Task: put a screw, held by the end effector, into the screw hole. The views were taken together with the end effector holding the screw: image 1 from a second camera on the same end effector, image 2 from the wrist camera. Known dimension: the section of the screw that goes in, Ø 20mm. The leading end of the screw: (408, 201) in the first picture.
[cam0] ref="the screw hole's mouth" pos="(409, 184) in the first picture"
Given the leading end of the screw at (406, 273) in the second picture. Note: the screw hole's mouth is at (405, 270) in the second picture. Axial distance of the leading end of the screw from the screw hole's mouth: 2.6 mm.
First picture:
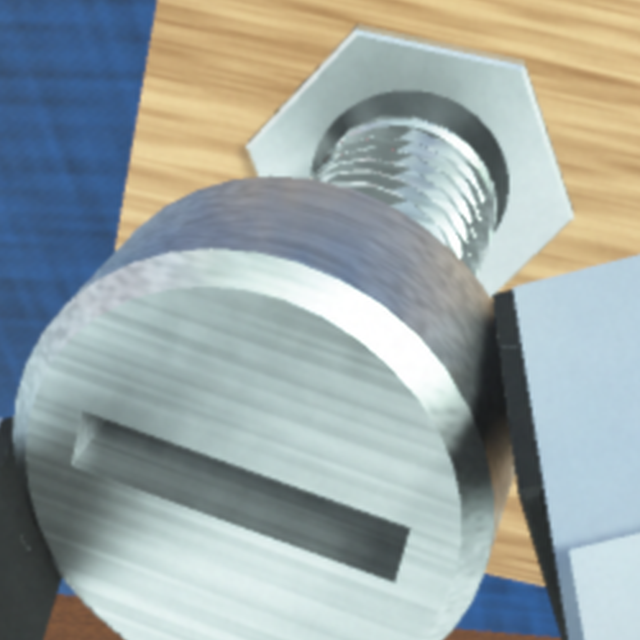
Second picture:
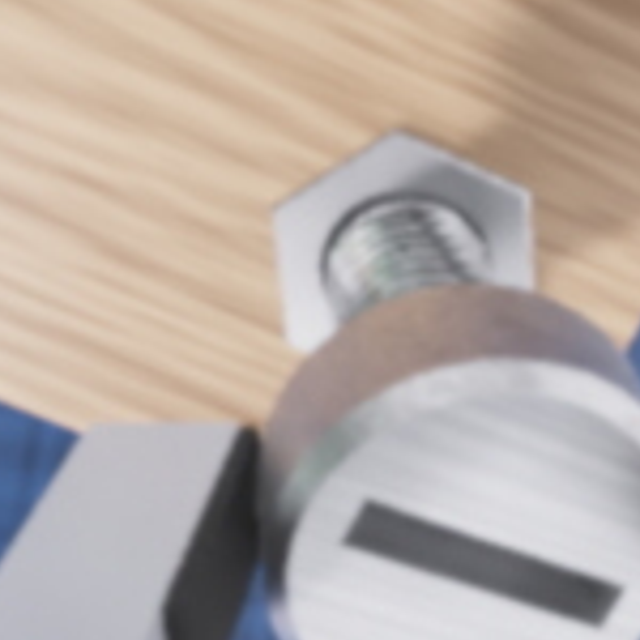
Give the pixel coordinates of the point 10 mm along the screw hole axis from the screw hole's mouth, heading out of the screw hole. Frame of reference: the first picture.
(403, 222)
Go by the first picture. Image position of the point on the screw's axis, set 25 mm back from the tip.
(347, 305)
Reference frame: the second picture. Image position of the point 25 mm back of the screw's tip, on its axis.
(435, 377)
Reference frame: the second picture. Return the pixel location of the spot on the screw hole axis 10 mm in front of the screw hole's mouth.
(402, 305)
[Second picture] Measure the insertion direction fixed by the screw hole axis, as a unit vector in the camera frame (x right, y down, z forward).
[-0.06, -0.31, 0.95]
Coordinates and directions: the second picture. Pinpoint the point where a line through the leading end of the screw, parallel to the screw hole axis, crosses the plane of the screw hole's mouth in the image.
(407, 264)
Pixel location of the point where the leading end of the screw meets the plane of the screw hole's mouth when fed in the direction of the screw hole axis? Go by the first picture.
(409, 191)
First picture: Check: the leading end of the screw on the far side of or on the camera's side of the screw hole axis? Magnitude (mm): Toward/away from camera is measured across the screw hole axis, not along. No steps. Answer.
1 mm to the far side
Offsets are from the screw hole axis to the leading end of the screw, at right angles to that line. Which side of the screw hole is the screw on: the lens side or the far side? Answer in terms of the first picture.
the far side
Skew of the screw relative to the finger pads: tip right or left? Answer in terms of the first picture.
right
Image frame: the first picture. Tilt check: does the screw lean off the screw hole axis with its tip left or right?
right
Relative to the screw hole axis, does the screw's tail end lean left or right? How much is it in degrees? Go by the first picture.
9.2° left
